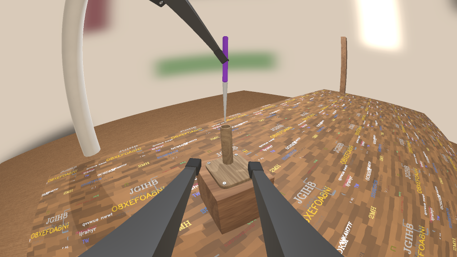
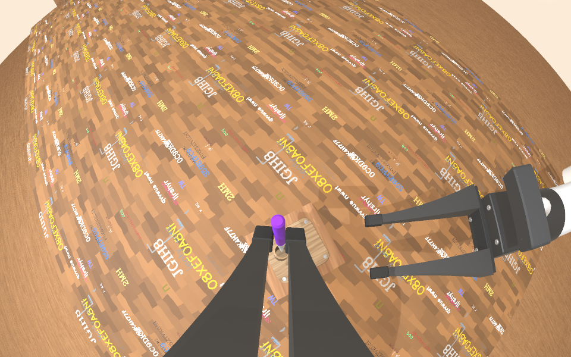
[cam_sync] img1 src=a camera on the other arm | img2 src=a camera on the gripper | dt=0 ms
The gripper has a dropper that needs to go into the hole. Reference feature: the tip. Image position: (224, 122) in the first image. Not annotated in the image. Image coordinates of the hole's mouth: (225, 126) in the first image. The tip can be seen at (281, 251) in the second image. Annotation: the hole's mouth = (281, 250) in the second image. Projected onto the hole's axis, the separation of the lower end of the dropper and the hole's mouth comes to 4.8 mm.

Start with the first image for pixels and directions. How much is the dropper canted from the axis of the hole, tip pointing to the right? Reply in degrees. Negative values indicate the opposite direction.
-3
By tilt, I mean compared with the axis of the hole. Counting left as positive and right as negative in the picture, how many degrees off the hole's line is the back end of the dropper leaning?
-3°
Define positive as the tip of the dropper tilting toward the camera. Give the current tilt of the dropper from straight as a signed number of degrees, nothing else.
2
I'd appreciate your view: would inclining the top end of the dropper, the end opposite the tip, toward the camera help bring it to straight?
Yes
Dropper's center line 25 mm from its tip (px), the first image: (225, 102)
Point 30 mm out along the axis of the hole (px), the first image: (224, 102)
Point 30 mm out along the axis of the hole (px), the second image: (282, 248)
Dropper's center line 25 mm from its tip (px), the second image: (281, 246)
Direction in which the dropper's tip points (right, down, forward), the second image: [0.00, 0.40, 0.92]
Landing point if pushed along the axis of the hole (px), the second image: (281, 251)
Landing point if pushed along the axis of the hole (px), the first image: (225, 126)
